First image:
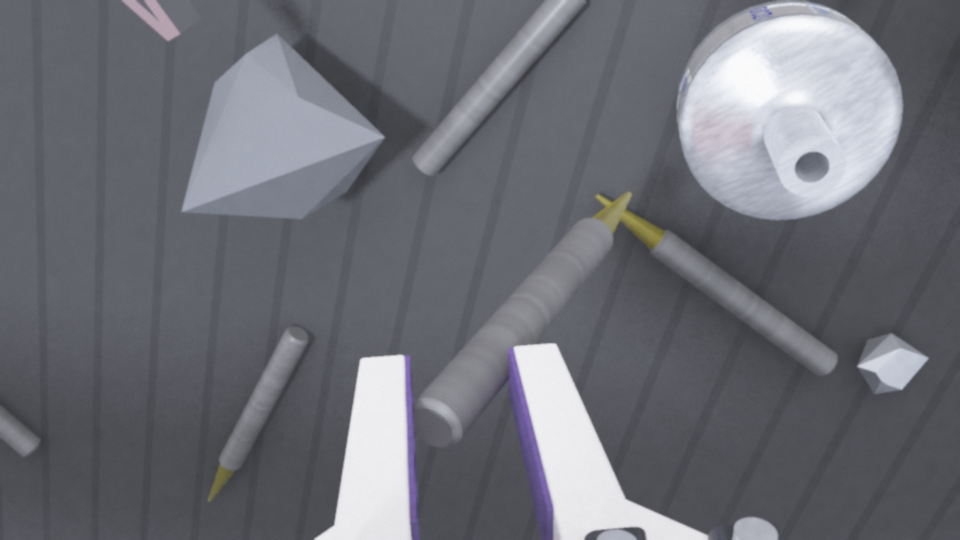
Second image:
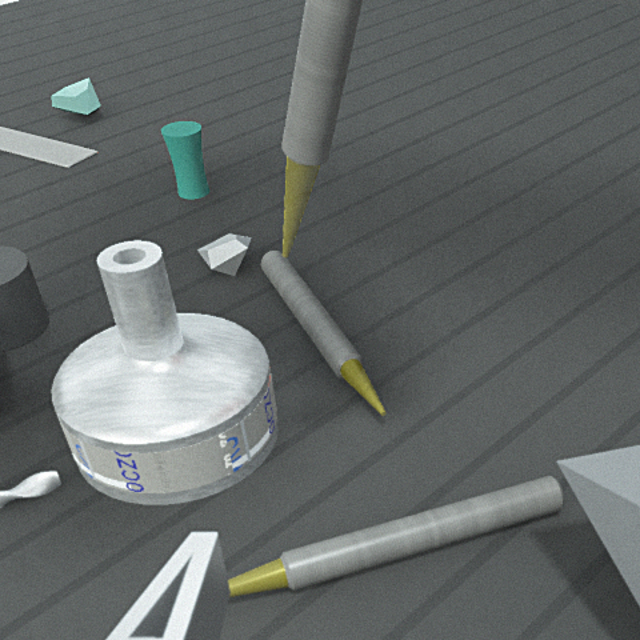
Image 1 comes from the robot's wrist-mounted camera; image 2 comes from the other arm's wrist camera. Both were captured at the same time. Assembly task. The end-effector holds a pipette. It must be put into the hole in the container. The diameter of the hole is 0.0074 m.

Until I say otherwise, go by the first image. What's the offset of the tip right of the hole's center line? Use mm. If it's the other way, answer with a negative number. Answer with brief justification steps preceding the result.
Tip at x=628, y=194, hole at x=812, y=167
Gap along the axis ≈ 7.4 mm
Pushed straight in, it lands at x=628, y=182
Its miss has a component of 181.2 px left
Scale that way ≈ 4.61 px/mm
Offset = 181.2 / 4.61 = 39.3 mm
Answer: -39.3

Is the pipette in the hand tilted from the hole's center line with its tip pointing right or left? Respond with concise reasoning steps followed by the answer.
Tip at x=628, y=194
50 mm back along its center line: x=541, y=297
If it were straight, that would be at x=628, y=302
The difference has a component of 84.2 px left
At about 5.61 px/mm, that's 84.2 / 5.61 = 15.0 mm
Its tail end leans asin(15.0 / 50) = 17° that way, so its tip points right
Answer: Right
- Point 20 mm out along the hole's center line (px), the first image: x=830, y=201
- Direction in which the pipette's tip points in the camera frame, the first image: [0.45, -0.44, 0.78]
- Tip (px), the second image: x=285, y=255
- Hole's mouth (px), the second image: x=129, y=256
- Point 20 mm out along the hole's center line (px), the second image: x=105, y=168
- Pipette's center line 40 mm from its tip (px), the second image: x=322, y=63
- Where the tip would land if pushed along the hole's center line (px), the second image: x=289, y=287

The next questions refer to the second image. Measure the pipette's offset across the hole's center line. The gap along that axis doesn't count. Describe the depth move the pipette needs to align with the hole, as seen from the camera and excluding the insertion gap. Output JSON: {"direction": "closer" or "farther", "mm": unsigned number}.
{"direction": "farther", "mm": 23.7}

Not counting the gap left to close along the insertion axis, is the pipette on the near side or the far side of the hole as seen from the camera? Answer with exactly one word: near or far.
near
